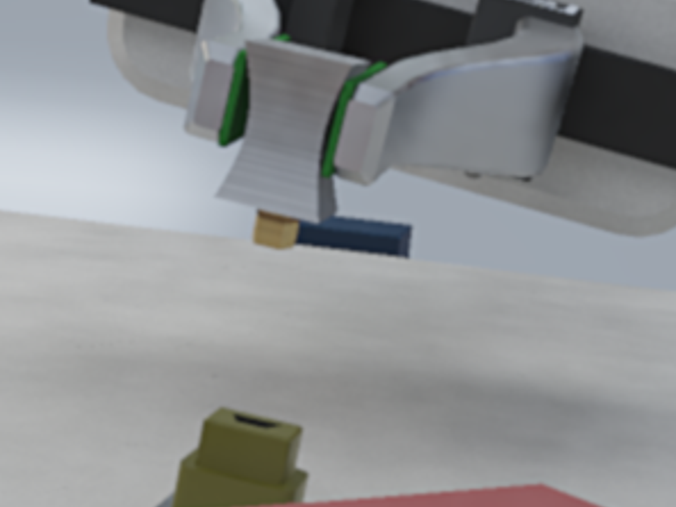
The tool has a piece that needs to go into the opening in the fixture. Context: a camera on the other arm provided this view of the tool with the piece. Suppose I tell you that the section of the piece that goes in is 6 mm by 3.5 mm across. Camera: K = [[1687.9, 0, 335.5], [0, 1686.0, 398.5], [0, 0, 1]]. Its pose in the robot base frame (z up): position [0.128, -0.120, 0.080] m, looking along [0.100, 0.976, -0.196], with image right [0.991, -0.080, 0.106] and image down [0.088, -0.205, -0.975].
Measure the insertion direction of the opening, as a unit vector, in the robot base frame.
[-0.09, 0.02, -1.00]
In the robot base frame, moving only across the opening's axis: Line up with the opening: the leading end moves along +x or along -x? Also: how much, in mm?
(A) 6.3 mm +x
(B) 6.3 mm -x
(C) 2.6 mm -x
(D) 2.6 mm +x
D
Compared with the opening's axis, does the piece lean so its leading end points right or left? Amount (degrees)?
left, 1°
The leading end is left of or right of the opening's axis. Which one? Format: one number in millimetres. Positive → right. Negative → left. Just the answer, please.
-2.7
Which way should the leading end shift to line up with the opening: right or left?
right
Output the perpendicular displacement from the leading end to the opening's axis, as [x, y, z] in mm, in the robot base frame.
[2.6, -0.9, -0.3]
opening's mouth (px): (254, 422)
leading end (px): (268, 245)
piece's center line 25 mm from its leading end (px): (307, 58)
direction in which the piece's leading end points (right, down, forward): [-0.21, 0.94, 0.25]
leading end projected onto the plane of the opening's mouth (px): (235, 417)
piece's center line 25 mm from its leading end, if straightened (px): (305, 57)
